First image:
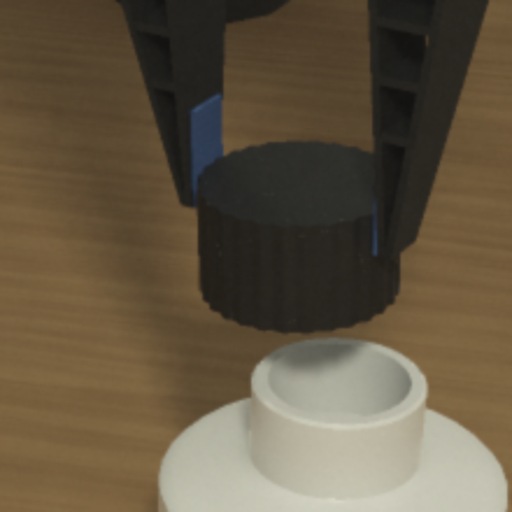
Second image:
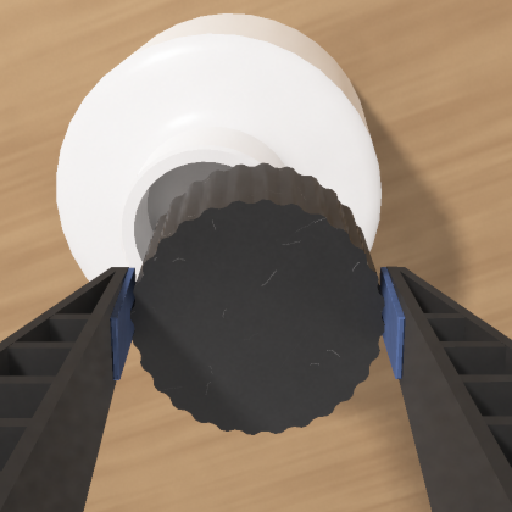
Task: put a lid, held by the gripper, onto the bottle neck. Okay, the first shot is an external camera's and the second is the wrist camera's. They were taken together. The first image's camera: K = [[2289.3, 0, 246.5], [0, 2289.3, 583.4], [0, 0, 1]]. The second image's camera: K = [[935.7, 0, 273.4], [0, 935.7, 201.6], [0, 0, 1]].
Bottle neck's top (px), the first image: (339, 379)
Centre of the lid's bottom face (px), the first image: (299, 286)
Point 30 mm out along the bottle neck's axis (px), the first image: (346, 262)
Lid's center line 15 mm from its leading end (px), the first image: (299, 225)
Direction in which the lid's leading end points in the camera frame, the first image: [0.01, 0.82, 0.57]
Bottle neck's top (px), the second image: (207, 233)
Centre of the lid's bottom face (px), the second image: (258, 270)
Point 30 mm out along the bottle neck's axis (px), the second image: (191, 282)
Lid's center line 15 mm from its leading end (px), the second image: (258, 299)
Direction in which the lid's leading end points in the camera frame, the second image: [-0.02, -0.29, 0.96]
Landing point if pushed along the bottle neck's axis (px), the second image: (262, 239)
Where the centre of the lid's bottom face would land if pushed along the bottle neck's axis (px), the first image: (296, 361)
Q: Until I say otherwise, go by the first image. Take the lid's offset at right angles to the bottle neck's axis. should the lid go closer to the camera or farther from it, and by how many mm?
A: closer to the camera, 7.2 mm
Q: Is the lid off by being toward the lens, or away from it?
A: Away from the lens, 7.2 mm.
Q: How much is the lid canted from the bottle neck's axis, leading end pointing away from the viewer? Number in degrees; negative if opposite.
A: -1.1
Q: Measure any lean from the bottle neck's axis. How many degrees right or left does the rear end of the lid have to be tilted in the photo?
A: 2.6° right.
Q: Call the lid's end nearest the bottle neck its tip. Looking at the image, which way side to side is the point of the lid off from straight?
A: Right
